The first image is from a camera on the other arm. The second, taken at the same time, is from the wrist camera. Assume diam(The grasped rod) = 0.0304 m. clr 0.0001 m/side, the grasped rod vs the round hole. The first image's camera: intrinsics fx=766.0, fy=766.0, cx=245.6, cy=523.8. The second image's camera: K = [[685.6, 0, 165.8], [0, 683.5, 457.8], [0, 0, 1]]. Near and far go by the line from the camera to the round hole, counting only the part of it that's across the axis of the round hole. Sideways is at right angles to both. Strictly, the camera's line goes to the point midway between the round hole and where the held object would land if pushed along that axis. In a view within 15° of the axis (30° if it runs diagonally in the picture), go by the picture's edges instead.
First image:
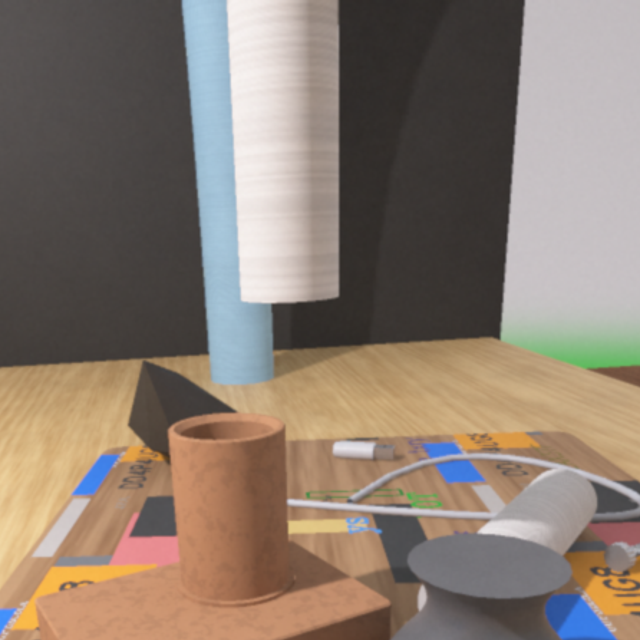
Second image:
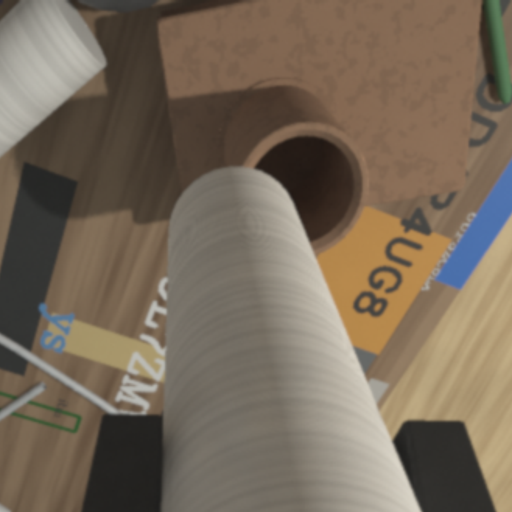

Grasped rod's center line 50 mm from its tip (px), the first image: [285, 117]
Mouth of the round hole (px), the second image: [300, 194]
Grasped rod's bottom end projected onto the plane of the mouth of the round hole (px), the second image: [223, 184]
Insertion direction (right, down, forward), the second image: [0.01, -0.62, 0.79]
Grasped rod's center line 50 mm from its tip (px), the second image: [250, 332]
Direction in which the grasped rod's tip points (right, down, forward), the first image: [0.05, 0.93, 0.36]
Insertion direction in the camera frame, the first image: [0.05, 0.93, 0.36]
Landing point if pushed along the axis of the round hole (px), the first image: [292, 420]
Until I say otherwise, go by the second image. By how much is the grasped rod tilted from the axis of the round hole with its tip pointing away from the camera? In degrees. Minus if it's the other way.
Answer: 0
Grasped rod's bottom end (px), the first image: [289, 297]
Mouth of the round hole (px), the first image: [226, 426]
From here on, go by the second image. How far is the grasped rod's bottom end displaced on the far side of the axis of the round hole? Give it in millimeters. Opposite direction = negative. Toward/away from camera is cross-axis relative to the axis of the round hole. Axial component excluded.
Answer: -11
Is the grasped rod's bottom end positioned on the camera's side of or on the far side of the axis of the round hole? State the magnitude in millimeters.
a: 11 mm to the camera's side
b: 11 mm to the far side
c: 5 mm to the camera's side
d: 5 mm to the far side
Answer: a
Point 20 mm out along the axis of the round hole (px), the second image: [311, 218]
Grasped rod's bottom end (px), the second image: [232, 233]
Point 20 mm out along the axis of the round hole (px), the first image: [223, 364]
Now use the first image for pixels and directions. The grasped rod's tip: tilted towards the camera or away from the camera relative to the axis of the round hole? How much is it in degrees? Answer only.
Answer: 0°
